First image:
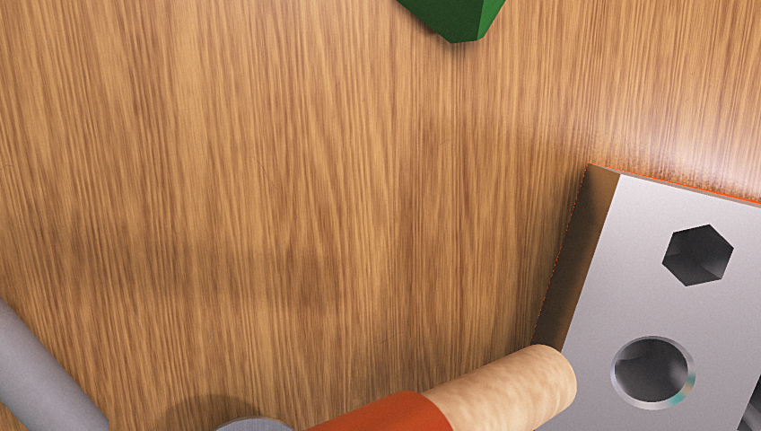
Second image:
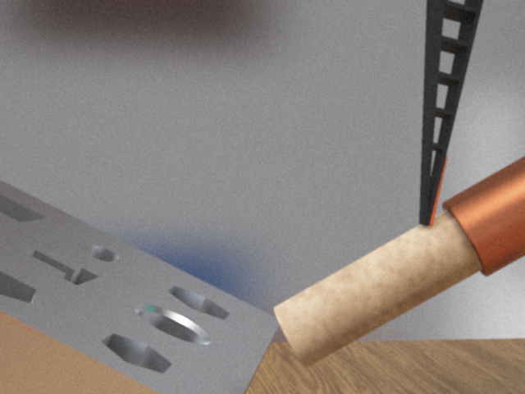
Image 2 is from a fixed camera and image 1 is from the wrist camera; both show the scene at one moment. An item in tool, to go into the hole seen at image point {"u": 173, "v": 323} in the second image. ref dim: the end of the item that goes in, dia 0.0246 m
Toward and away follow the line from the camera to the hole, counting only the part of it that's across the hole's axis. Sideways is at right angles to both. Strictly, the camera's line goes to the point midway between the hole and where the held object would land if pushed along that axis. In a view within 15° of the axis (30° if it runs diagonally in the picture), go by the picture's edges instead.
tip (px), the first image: (544, 377)
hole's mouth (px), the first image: (652, 373)
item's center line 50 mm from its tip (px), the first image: (463, 421)
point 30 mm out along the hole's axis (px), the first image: (682, 416)
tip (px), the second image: (290, 337)
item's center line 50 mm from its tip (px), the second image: (411, 269)
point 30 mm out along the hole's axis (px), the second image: (208, 248)
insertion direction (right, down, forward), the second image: [-0.43, 0.90, 0.08]
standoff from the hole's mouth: 12.8 mm
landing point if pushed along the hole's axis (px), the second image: (275, 368)
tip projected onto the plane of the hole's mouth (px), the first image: (540, 362)
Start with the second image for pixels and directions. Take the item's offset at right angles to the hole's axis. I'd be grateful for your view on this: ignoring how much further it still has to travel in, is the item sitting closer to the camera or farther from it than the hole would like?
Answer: farther
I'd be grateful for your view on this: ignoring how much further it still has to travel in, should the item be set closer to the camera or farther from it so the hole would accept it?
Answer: closer
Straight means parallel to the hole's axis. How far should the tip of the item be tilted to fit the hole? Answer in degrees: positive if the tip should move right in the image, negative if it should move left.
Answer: +34°
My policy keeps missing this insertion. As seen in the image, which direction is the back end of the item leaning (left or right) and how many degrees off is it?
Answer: Right, 34 degrees
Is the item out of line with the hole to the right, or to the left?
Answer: right
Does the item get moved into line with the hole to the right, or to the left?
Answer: left
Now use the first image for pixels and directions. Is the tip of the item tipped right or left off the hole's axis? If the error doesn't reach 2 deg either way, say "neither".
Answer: right
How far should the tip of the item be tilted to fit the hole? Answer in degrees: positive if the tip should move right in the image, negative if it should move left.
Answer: -28°
